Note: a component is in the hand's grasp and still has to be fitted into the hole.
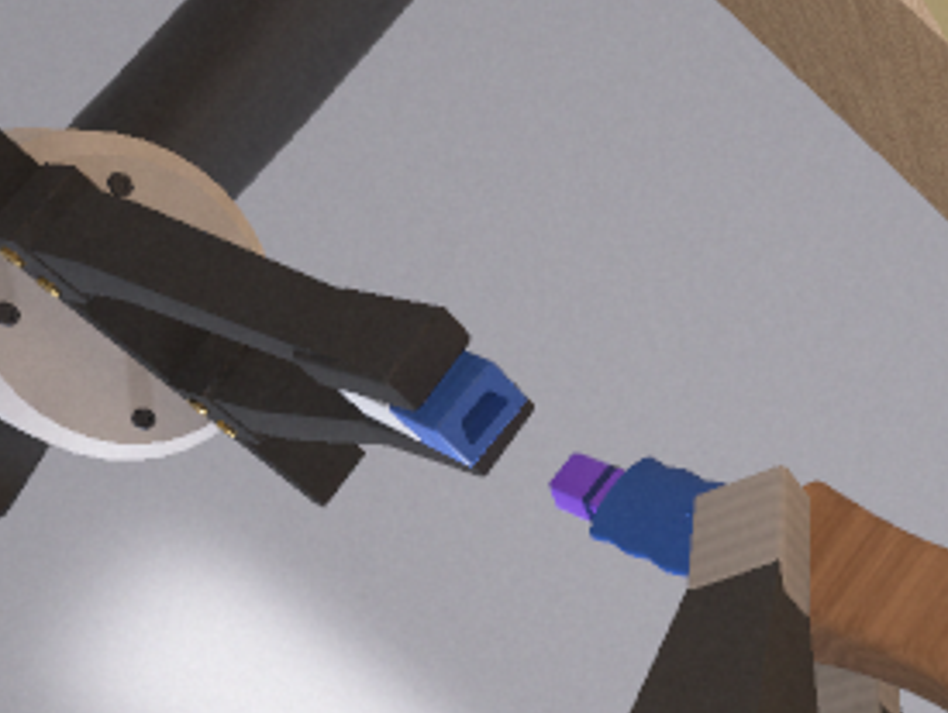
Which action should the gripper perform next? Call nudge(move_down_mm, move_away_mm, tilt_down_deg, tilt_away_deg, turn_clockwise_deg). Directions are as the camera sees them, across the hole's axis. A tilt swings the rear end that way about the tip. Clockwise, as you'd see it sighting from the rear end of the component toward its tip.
nudge(-2.9, 0.9, 2, 4, 0)
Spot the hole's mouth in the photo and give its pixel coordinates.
(482, 414)
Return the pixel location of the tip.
(568, 475)
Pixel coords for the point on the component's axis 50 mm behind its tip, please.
(806, 572)
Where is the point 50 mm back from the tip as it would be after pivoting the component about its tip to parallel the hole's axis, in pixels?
(817, 592)
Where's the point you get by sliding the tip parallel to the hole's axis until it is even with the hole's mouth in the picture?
(470, 429)
